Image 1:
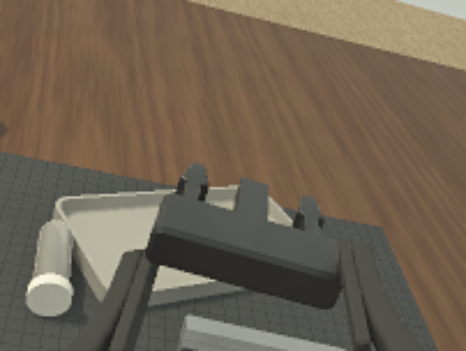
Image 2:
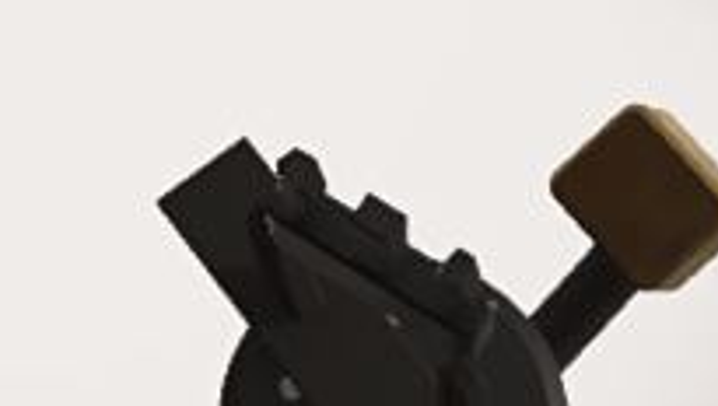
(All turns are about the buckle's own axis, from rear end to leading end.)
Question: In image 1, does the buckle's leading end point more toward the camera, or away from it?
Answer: Away

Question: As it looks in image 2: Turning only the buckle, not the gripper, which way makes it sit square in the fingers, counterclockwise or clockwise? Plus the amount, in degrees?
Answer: 20° clockwise

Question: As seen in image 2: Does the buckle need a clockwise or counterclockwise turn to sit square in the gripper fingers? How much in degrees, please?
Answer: 20° clockwise
